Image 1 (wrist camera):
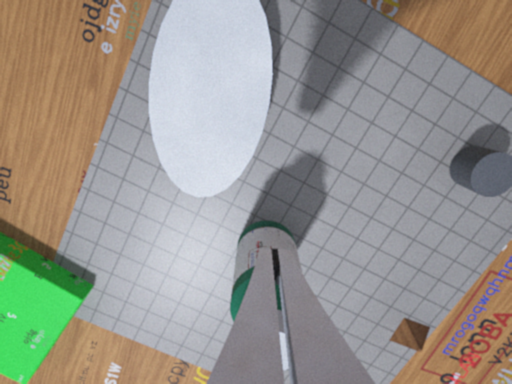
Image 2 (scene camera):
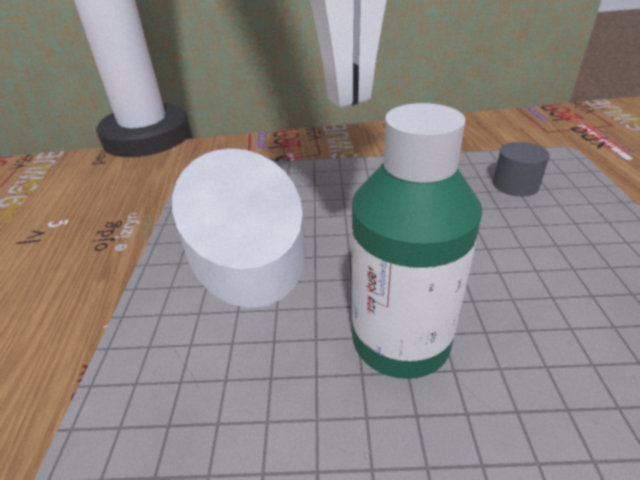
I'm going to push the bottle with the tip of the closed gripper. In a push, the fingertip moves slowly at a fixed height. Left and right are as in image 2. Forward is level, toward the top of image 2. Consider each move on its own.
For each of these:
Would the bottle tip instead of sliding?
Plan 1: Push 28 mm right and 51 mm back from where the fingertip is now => Yes.
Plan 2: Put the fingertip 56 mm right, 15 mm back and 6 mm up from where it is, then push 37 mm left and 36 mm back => Yes.
